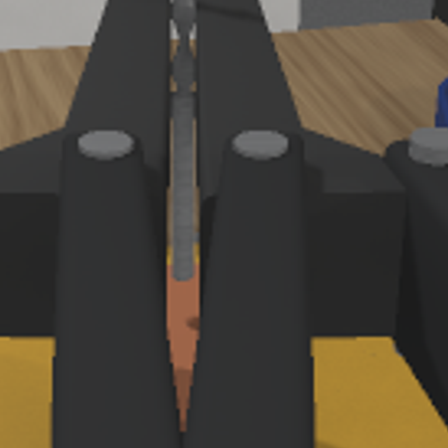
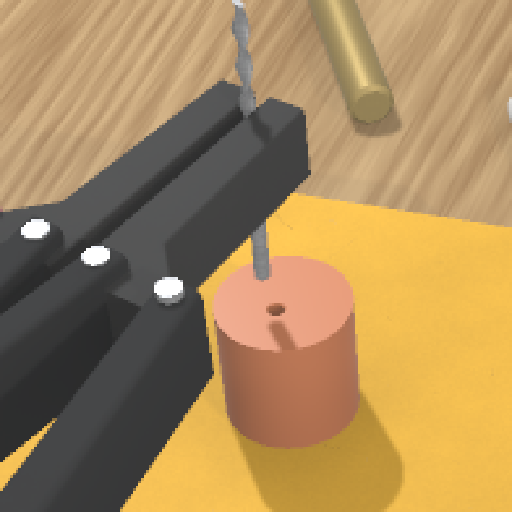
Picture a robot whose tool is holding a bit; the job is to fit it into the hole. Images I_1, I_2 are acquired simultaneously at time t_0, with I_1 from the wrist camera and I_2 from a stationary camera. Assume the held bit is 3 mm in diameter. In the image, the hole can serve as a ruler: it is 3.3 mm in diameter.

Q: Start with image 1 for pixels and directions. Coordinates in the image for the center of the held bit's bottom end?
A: (182, 277)
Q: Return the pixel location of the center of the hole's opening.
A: (198, 322)
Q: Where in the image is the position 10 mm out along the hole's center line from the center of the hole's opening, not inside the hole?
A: (200, 259)
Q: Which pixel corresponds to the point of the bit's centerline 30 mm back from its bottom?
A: (183, 66)
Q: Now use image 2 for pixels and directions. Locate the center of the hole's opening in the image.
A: (276, 309)
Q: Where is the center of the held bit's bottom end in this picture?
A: (262, 276)
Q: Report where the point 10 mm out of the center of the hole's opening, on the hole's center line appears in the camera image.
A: (272, 269)
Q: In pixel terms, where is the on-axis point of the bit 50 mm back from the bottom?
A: (242, 48)
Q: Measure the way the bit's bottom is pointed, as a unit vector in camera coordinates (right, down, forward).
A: [0.07, 0.74, 0.67]
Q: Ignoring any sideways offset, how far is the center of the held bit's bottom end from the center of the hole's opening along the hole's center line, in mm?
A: 7.3 mm
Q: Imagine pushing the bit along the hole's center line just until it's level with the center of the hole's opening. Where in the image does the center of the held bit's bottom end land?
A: (265, 305)
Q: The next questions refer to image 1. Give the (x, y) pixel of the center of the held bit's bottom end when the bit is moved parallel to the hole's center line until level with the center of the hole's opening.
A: (181, 322)
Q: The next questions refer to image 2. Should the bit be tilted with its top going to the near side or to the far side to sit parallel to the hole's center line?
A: near side
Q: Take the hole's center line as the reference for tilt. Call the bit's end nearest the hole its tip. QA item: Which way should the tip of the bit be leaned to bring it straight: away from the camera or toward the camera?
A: The tip should be leaned 2° away from the camera.
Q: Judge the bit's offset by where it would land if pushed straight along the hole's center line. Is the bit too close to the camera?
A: No.
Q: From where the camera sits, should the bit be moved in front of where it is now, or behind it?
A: in front
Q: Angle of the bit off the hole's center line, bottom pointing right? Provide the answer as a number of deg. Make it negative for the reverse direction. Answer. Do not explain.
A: -1
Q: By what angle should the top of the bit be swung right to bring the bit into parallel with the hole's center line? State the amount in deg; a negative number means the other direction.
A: -1
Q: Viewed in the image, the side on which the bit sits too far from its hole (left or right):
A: Left
